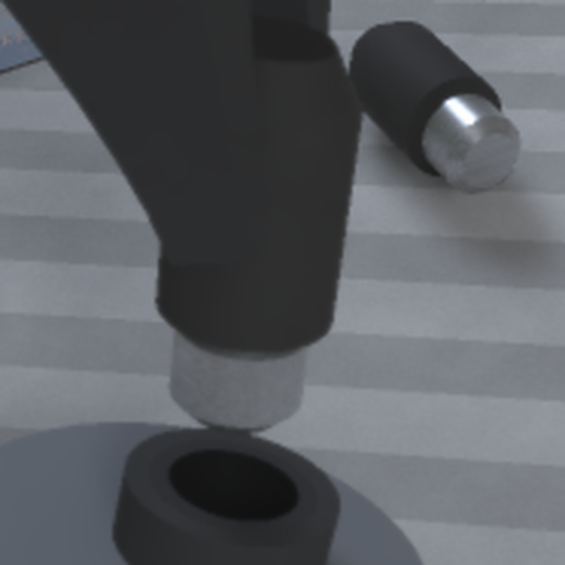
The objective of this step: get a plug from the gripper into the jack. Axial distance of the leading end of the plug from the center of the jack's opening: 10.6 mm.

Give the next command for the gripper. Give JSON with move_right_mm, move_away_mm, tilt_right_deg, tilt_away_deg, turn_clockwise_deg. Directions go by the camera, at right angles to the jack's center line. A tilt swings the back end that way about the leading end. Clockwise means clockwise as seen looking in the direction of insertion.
{"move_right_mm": 2.1, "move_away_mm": 0.2, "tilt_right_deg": 5, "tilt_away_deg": 3, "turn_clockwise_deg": 0}
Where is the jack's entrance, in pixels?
[234, 484]
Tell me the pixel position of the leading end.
[234, 409]
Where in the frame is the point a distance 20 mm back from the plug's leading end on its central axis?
[250, 262]
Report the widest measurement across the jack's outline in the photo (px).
133
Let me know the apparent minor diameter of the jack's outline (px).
67
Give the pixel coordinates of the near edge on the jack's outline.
[226, 518]
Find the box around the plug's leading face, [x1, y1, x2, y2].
[187, 385, 280, 434]
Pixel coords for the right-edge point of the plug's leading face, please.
[279, 416]
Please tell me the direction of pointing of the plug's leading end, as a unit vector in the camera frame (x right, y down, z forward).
[-0.17, 0.82, 0.54]
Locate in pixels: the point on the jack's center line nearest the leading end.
[251, 412]
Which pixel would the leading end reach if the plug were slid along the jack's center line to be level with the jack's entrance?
[217, 482]
